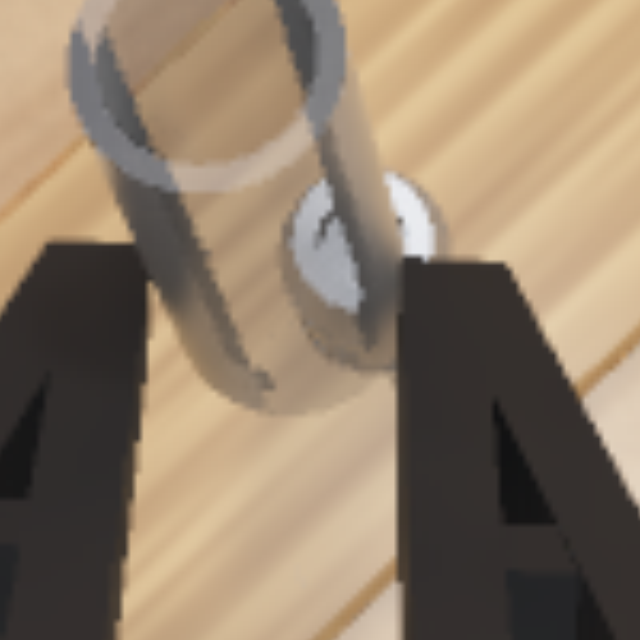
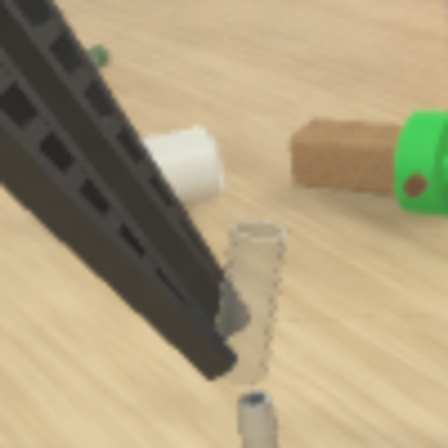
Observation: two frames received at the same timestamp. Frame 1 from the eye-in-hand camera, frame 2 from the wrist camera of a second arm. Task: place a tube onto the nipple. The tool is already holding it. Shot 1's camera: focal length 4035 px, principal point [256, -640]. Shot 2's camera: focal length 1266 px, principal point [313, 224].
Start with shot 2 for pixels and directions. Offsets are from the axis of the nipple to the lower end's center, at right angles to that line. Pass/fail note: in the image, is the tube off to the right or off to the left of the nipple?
Off to the left
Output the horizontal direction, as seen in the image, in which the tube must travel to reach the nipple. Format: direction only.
right
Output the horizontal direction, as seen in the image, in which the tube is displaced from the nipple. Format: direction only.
left
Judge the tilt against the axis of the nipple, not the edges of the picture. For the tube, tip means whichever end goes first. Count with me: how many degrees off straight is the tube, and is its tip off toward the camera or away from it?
2 degrees, toward the camera.
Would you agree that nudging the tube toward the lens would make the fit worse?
No
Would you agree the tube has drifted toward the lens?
No
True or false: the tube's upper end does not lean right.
false
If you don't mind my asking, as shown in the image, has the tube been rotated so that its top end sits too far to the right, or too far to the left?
Its top end sits 13° too far to the right.
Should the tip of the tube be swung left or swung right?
It should be swung right.
